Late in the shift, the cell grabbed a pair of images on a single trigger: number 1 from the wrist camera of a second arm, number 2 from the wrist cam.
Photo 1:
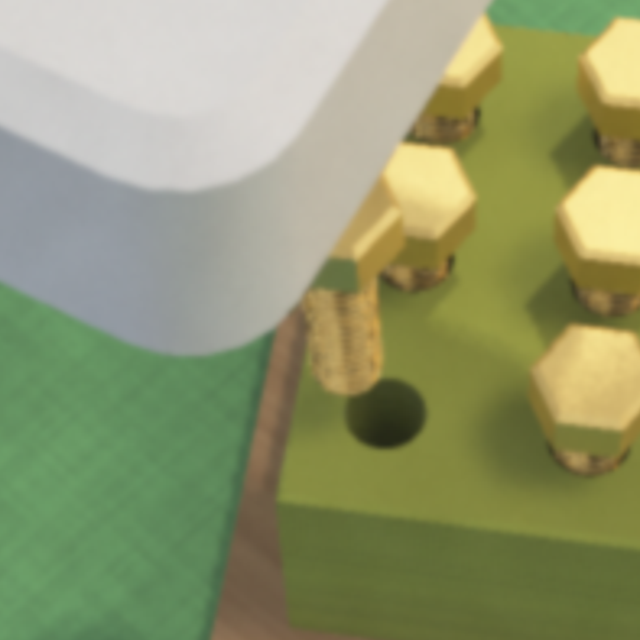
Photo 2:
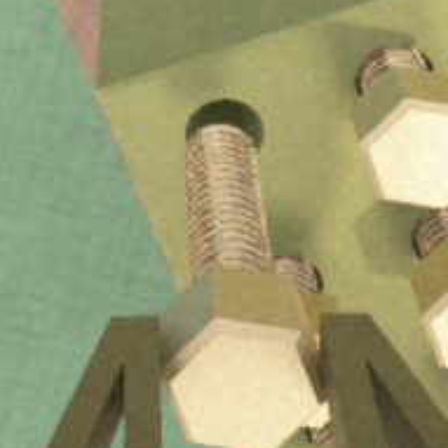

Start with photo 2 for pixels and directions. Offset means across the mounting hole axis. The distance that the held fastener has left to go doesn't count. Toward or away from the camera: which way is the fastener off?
Toward the camera
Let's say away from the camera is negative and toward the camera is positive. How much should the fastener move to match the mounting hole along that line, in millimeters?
-4 mm
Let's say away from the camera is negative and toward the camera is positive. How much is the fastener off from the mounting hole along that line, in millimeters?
+4 mm
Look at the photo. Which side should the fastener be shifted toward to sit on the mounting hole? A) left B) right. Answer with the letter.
B
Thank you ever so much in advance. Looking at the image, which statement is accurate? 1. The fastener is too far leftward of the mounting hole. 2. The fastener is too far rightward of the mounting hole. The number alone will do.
1
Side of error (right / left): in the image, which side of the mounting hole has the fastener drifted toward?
Left
